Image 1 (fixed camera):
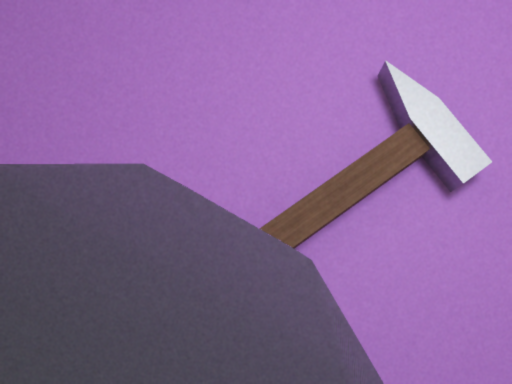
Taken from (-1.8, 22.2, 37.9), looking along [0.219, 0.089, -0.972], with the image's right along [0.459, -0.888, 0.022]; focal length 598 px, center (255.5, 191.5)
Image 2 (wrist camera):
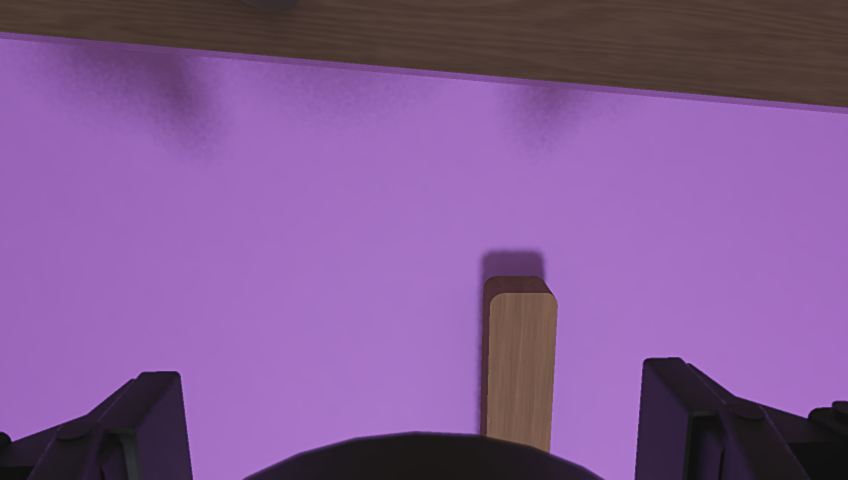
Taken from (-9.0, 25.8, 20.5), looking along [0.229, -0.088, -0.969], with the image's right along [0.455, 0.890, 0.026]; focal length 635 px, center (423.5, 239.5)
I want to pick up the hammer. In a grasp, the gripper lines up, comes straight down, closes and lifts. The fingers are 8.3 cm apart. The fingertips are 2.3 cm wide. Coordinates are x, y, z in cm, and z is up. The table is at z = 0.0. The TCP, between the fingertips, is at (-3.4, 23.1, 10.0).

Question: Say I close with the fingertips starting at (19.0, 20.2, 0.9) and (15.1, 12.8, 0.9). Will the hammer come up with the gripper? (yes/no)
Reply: no
